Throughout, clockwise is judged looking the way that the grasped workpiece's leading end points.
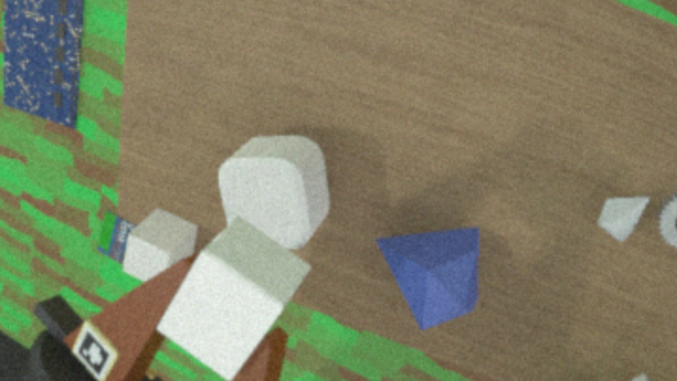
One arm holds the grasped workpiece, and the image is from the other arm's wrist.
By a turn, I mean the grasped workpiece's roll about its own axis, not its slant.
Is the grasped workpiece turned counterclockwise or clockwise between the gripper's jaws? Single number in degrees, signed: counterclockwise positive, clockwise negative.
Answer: -15
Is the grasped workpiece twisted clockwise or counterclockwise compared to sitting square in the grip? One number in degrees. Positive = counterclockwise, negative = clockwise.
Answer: -15
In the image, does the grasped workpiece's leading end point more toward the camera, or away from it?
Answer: toward
